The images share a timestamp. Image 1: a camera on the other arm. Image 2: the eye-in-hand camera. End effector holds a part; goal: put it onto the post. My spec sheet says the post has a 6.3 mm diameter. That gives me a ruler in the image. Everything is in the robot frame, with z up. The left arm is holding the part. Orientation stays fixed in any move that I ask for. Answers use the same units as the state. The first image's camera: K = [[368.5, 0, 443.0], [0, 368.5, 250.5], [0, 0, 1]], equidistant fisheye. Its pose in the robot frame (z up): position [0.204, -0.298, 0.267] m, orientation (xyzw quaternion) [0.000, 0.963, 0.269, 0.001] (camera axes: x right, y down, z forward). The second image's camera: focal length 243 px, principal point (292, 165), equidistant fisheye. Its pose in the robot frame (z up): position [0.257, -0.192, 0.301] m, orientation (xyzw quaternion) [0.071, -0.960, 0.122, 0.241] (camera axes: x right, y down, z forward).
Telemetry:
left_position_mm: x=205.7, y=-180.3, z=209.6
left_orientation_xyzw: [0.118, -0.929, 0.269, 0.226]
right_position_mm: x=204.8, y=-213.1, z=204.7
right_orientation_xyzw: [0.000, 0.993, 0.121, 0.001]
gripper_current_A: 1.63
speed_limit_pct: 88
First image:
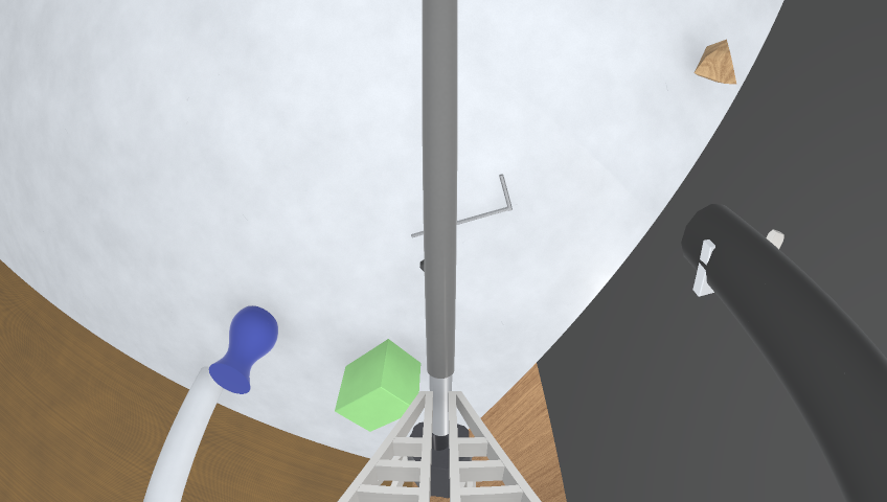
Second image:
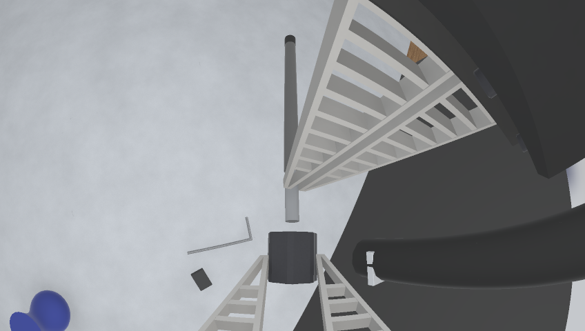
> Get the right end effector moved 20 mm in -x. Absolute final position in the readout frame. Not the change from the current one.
x=184.8, y=-213.1, z=204.7
